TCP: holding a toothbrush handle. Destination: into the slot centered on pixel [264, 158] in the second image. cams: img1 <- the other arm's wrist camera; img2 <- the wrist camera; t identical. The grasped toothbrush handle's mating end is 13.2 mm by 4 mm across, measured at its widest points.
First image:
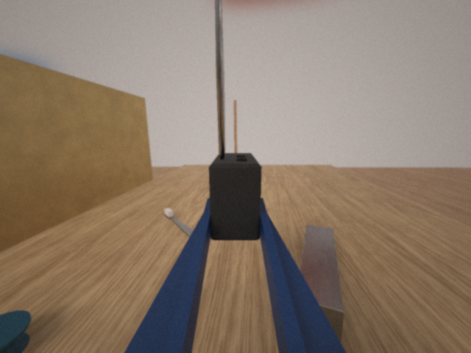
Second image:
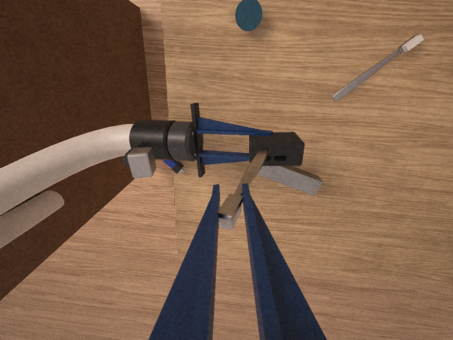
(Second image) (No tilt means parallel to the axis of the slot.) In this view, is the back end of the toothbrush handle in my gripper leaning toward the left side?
Yes
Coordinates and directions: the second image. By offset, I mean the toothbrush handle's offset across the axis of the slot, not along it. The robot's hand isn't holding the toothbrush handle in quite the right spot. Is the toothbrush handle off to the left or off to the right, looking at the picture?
It's off to the right.
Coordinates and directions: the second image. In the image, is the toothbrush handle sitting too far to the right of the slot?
Yes
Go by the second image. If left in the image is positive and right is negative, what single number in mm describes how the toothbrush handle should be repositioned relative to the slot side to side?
+4.1 mm
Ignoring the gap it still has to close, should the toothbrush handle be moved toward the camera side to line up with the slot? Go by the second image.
No
